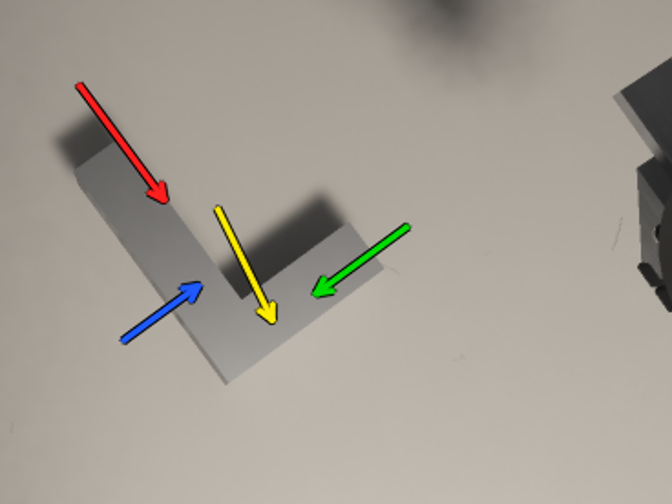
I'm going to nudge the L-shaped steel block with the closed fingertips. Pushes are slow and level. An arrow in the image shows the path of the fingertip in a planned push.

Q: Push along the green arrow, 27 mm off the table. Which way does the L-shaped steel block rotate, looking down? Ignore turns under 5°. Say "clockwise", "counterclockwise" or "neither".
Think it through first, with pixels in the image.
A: The push goes from (407, 226) to (316, 293).
In the image, it goes mostly left.
The center of mass is at (219, 271).
The push's line passes below the center of mass.
Pushing left, below the center of mass, turns it clockwise.
Answer: clockwise
